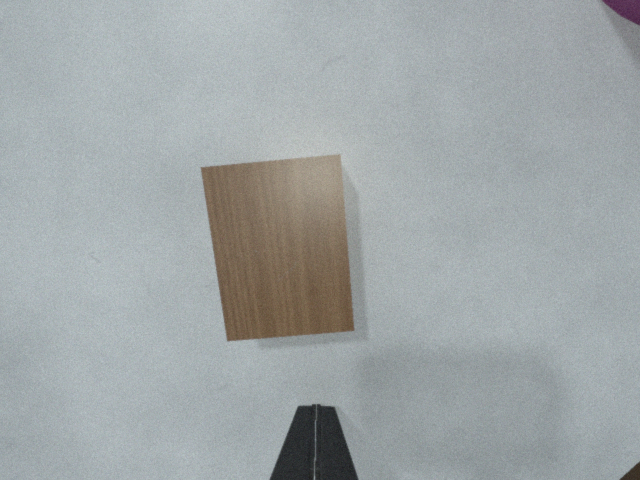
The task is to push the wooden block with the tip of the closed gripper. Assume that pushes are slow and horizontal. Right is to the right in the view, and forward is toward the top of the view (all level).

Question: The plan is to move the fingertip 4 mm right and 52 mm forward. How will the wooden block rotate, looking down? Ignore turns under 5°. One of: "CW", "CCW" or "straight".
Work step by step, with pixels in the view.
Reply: The push goes from (316, 413) to (328, 286).
In the view, it goes mostly up.
The center of mass is at (284, 244). Projected to the push's height, it's at (286, 240).
The push's line passes right of the center of mass.
Pushing up, right of the center of mass, turns it counterclockwise.
Answer: CCW

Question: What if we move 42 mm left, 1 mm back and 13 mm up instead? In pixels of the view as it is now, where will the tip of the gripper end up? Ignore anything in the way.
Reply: (198, 437)

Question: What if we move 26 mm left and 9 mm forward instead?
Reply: (249, 391)
